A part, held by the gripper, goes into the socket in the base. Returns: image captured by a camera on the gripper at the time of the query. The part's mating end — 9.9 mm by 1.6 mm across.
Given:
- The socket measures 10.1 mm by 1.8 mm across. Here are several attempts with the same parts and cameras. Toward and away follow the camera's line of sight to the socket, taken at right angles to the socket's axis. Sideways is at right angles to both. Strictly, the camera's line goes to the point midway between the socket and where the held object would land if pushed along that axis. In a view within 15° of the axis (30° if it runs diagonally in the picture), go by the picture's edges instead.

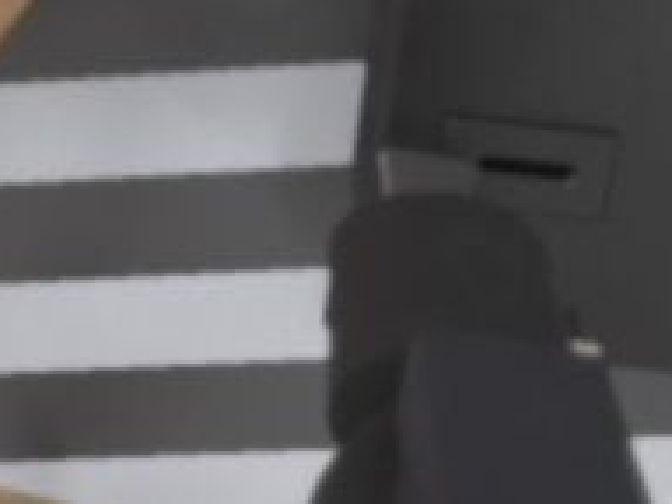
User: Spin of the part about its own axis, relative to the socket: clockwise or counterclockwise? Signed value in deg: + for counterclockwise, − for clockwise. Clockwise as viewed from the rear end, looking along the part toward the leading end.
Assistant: -3

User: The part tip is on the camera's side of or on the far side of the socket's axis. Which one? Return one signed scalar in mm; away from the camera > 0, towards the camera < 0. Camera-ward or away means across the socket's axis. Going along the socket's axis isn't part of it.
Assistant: -4.3

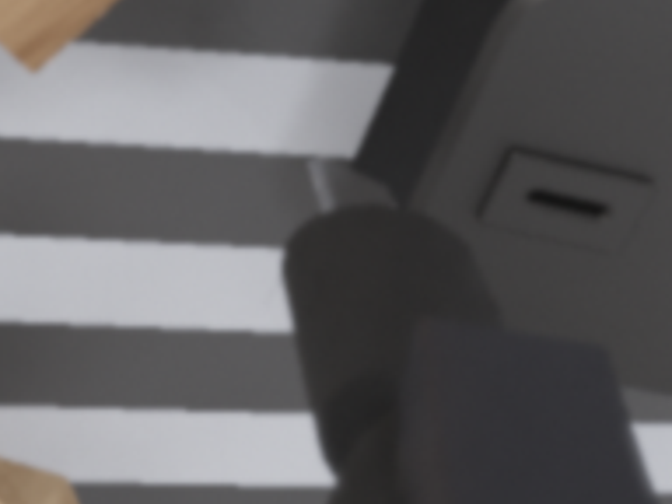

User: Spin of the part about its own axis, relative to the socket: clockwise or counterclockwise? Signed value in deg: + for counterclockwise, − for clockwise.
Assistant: -12

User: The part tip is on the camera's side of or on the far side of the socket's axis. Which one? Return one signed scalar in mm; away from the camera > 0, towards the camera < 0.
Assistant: -17.1

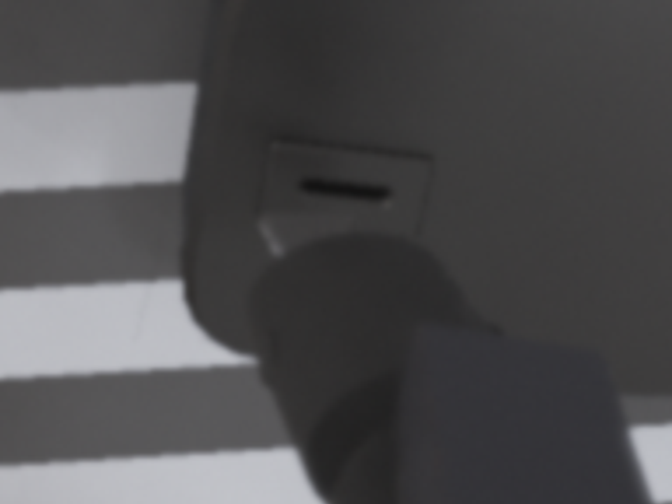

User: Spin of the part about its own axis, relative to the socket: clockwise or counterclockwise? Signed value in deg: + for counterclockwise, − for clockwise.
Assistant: 0

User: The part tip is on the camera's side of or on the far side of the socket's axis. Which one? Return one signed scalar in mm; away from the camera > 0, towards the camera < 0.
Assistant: -1.5

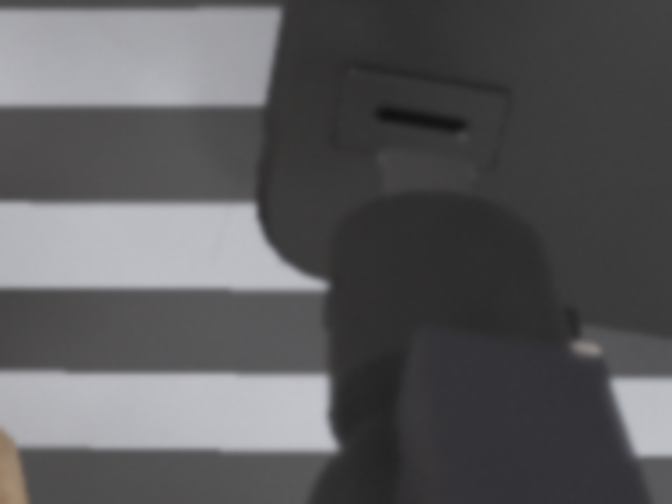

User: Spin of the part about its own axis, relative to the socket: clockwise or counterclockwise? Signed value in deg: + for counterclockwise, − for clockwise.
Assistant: 0

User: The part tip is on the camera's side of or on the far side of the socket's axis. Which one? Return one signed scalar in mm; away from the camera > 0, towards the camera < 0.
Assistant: 0.0

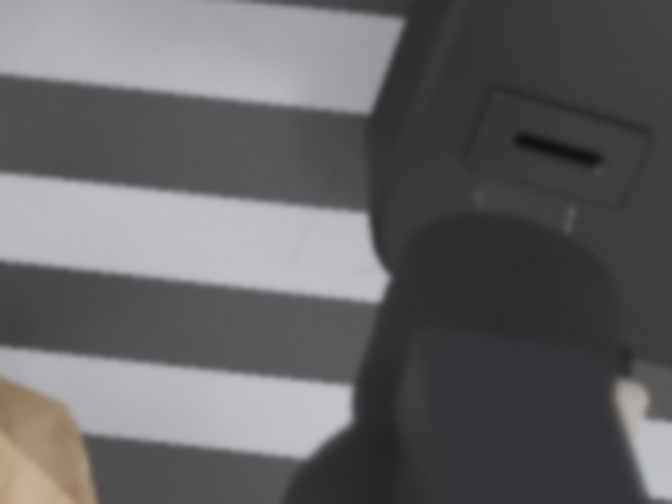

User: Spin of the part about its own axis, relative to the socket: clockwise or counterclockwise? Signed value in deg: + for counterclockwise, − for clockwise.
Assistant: 7

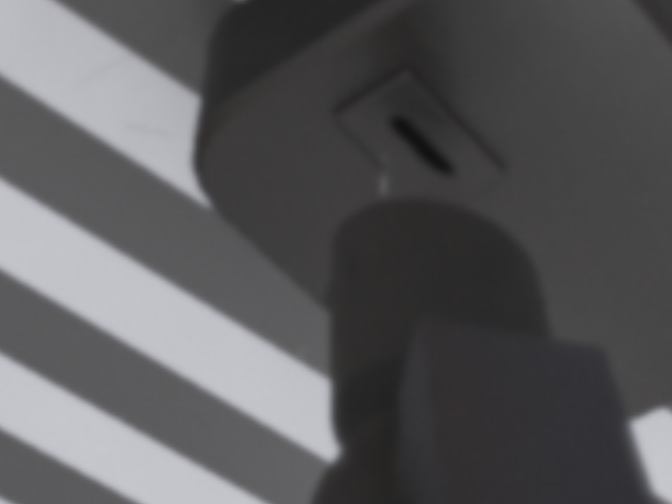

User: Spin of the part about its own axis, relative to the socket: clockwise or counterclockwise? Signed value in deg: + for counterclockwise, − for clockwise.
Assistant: 23

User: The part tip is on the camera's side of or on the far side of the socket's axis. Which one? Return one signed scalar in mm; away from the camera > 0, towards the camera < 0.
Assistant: 0.0

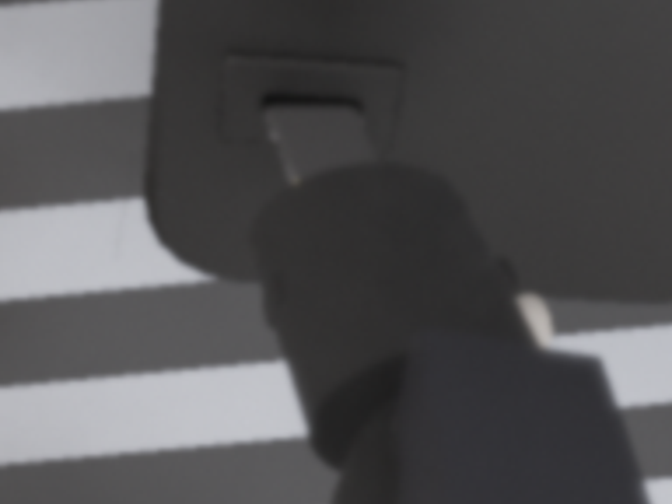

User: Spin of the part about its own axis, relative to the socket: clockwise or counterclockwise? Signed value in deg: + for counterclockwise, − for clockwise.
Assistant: -3

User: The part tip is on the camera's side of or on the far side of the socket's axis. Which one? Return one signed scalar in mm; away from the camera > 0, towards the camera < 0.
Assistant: 0.0

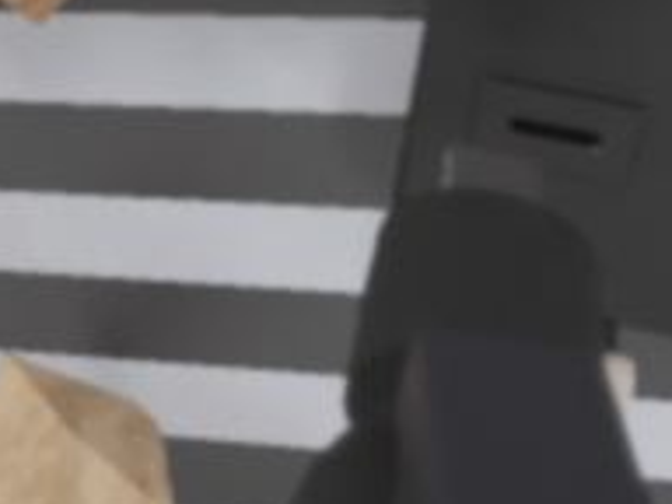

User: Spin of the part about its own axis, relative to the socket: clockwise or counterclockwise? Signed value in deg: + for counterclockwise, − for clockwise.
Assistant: -2

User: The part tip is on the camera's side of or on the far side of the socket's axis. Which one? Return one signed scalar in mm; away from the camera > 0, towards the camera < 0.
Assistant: -3.5
